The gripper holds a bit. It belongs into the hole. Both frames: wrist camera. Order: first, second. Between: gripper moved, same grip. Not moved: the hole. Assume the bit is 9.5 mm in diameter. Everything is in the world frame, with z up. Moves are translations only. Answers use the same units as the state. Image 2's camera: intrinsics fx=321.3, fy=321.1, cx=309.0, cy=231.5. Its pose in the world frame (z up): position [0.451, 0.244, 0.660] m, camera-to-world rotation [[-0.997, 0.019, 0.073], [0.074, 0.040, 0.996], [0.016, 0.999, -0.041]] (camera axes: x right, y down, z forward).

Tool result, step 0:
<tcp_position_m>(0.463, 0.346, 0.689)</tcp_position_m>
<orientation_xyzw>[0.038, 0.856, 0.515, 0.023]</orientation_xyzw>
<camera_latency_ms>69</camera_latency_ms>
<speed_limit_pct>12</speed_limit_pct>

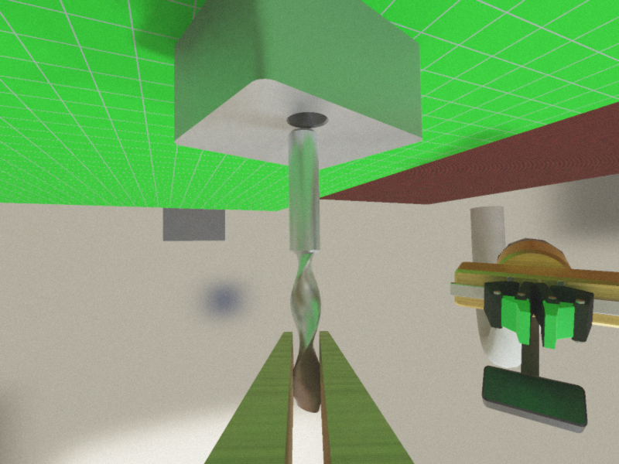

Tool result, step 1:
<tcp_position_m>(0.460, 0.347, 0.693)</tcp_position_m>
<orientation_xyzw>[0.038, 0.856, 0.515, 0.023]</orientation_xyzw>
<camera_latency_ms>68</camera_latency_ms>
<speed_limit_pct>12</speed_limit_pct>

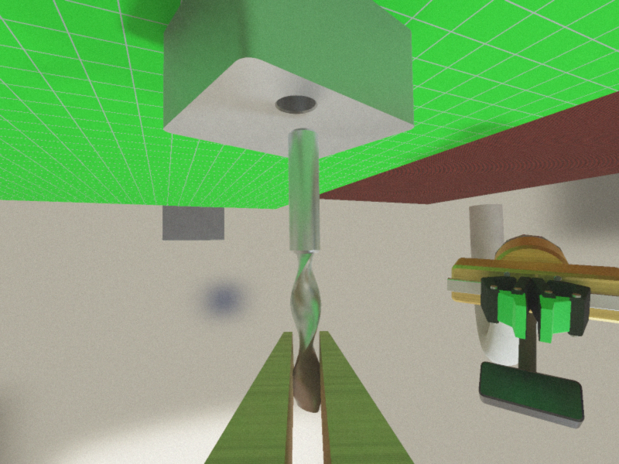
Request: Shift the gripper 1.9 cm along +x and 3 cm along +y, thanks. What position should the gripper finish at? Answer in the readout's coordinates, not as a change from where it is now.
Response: (0.479, 0.377, 0.693)
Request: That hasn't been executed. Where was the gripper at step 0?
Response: (0.463, 0.346, 0.689)
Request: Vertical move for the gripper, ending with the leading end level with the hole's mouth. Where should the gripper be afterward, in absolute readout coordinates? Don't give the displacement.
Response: (0.460, 0.347, 0.687)
